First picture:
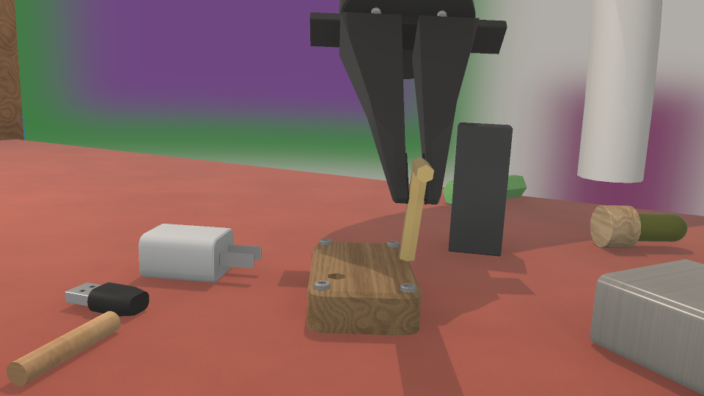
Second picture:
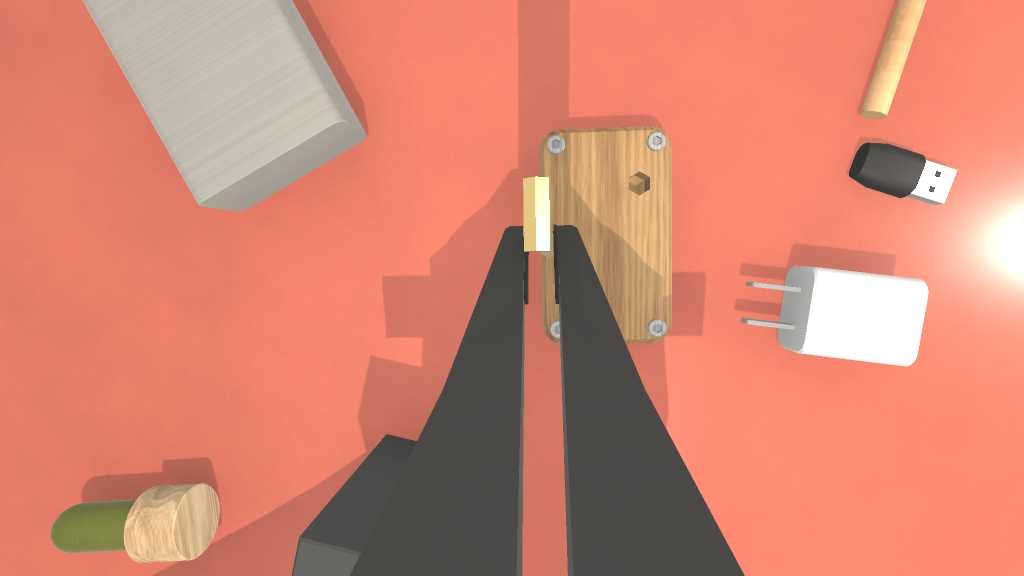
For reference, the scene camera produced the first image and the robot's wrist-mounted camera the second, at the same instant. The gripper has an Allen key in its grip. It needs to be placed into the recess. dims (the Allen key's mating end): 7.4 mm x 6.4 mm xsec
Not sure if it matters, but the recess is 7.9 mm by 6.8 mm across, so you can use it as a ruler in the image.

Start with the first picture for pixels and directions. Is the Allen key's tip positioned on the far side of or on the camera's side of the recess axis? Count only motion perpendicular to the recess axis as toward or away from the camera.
far side

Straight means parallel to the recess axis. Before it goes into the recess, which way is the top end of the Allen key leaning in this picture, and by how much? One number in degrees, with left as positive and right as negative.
-5°

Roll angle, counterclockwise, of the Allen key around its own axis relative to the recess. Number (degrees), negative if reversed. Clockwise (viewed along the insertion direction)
0

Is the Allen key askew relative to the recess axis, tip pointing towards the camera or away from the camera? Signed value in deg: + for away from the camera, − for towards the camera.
3

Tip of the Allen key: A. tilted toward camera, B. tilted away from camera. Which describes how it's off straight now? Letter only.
B

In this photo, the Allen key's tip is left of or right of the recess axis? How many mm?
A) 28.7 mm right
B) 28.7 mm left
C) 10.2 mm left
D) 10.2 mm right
A

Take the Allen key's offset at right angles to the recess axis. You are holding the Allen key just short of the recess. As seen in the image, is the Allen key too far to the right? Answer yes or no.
Yes
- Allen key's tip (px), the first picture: [406, 259]
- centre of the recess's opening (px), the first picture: [336, 276]
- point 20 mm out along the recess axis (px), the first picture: [338, 227]
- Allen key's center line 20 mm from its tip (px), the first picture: [413, 215]
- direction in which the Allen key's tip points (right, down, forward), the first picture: [-0.12, 0.96, 0.24]
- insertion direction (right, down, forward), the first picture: [-0.04, 0.98, 0.19]
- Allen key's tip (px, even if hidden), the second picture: [548, 246]
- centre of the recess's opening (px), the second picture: [639, 183]
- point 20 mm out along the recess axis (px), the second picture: [652, 174]
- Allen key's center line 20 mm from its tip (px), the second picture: [543, 242]
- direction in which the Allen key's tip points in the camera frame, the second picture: [0.14, -0.02, 0.99]
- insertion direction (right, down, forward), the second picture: [0.06, -0.07, 1.00]
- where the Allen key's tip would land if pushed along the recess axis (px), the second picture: [548, 246]
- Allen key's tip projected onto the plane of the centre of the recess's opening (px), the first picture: [406, 263]

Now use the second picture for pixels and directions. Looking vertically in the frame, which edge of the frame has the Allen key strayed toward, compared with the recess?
The bottom edge
